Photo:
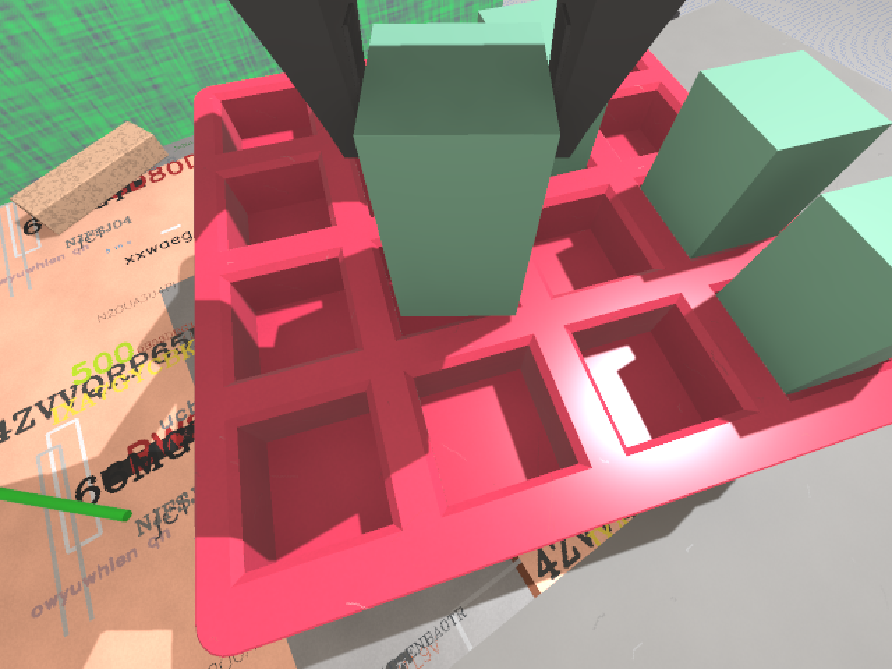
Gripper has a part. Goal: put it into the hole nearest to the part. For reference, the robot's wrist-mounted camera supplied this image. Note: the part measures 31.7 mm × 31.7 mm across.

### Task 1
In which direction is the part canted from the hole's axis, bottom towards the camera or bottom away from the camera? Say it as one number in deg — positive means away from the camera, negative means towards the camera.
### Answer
0

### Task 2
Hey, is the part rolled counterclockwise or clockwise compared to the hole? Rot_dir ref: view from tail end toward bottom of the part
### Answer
clockwise

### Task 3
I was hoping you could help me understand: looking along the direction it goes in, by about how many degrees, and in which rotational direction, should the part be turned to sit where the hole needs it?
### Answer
17° counterclockwise

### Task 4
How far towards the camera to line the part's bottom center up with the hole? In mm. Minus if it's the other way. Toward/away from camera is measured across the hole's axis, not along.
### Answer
-0.7

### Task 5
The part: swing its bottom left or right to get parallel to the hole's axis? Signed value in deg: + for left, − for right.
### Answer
0
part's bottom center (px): (458,269)
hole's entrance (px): (442,271)
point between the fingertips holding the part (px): (457,148)
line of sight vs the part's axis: 36°
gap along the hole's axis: 2.2 mm
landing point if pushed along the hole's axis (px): (458,273)
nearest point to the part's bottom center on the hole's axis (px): (442,267)
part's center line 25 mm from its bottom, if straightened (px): (457,207)
